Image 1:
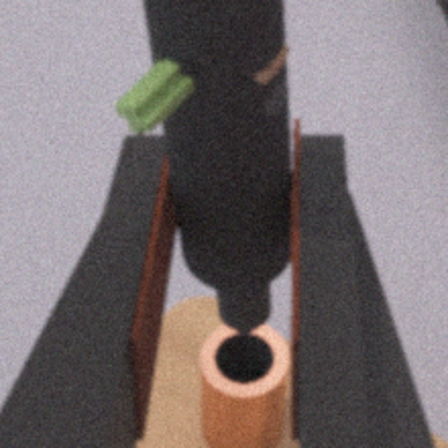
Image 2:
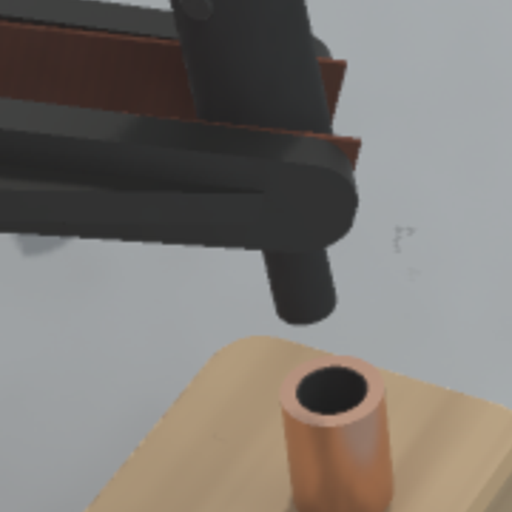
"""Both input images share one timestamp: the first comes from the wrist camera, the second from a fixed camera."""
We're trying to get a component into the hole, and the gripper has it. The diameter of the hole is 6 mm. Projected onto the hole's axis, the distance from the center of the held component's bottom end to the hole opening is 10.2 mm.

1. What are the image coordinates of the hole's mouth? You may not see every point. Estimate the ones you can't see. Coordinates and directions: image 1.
(244, 357)
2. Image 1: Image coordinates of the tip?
(245, 309)
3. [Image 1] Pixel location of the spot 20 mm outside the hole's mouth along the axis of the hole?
(247, 234)
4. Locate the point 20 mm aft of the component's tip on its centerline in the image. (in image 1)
(232, 187)
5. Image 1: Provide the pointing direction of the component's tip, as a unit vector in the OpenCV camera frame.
[0.02, 0.72, 0.69]
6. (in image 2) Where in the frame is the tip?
(306, 306)
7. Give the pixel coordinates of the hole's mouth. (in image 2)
(332, 390)
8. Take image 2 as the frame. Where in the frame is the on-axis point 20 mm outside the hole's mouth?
(312, 219)
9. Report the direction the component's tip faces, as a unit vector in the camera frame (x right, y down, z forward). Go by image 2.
[0.09, 0.81, 0.58]
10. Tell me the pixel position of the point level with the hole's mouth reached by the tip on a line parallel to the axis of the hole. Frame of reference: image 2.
(316, 392)
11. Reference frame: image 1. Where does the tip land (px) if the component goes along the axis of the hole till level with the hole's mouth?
(243, 369)
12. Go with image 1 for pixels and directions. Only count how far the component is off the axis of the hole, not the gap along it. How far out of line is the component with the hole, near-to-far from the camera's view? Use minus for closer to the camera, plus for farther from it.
-1.4 mm
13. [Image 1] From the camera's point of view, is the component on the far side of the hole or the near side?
The near side
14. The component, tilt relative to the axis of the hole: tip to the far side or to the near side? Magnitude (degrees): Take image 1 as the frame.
5 degrees to the far side
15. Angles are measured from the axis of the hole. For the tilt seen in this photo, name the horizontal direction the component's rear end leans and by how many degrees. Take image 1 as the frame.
Left, 4°
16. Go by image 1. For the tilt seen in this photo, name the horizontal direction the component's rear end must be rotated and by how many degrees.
Right, 4°
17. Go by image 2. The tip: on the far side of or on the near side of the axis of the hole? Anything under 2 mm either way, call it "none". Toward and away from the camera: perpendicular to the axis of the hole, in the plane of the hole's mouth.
none
